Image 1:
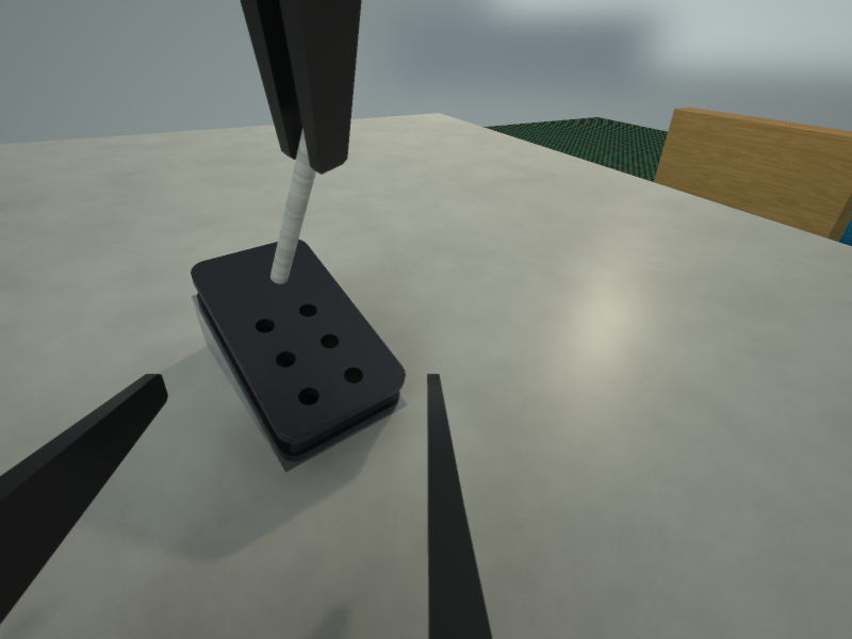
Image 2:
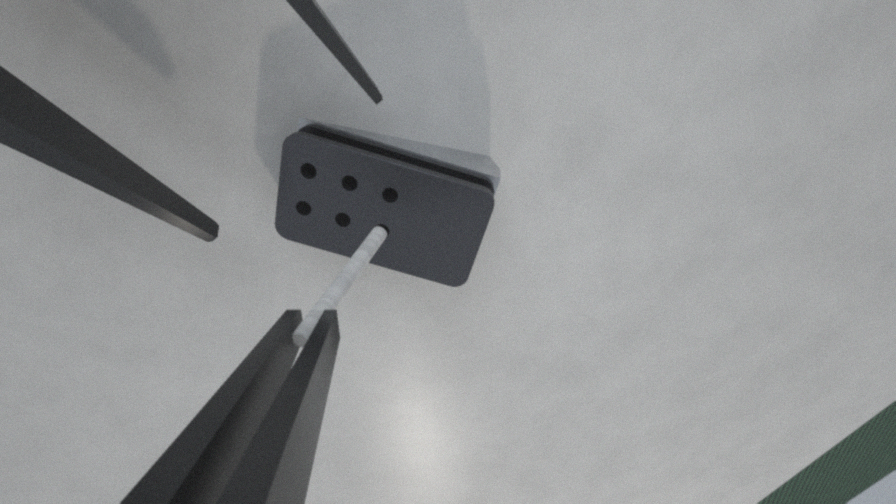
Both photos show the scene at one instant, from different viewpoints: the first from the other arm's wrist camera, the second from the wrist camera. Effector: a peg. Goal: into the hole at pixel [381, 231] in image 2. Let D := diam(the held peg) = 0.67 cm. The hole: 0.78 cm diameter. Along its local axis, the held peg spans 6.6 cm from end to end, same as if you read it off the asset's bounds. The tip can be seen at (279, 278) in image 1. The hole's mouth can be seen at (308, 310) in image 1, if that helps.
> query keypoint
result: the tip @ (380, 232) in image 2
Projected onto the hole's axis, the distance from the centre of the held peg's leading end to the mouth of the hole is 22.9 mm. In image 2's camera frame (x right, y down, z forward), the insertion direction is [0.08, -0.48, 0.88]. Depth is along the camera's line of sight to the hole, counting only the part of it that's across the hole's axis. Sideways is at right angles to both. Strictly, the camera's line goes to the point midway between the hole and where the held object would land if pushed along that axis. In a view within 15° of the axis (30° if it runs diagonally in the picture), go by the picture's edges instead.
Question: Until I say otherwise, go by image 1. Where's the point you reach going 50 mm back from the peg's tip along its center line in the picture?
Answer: (304, 173)

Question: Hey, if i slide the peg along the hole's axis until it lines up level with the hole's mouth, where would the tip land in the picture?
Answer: (281, 316)

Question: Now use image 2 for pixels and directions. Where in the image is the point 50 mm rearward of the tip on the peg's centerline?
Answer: (325, 307)

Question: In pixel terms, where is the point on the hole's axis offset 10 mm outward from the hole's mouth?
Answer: (377, 240)

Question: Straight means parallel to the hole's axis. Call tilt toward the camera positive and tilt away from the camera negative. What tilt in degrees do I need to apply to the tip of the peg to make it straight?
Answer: -10.1°

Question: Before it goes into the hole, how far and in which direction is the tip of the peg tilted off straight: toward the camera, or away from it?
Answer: 10.1° toward the camera

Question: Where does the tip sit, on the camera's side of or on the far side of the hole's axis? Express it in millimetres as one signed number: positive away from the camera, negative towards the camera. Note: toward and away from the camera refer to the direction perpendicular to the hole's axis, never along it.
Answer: -11.7

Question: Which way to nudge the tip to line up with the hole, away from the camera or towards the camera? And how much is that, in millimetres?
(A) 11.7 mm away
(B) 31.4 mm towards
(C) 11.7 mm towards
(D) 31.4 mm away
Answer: A

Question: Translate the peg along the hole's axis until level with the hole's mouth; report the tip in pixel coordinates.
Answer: (390, 211)

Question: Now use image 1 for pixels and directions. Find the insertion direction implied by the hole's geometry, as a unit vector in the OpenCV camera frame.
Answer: [-0.20, 0.65, 0.73]

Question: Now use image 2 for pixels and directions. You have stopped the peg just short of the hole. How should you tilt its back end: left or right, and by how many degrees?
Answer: Right, 6.3°

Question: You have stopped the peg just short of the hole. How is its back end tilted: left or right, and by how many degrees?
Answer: Left, 6.3°

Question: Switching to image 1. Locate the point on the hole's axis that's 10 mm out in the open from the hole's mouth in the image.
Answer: (308, 294)

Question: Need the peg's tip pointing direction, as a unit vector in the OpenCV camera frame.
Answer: [-0.40, 0.60, 0.70]
